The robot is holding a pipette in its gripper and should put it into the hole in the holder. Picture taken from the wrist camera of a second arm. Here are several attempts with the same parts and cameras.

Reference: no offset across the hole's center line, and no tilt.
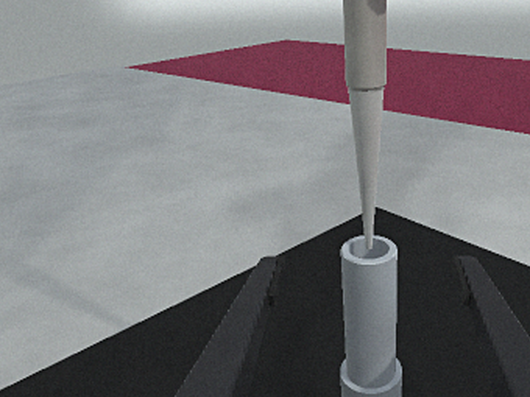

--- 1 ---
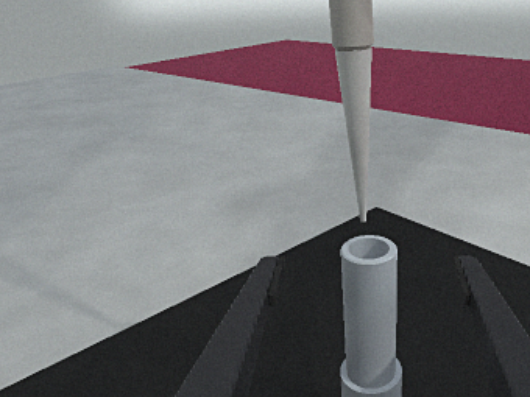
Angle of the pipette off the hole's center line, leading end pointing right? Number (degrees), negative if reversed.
1.8

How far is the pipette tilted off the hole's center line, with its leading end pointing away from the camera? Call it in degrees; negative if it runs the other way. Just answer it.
-0.9

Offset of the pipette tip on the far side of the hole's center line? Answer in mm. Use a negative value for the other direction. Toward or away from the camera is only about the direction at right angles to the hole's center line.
-1.0

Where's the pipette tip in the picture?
[363, 220]
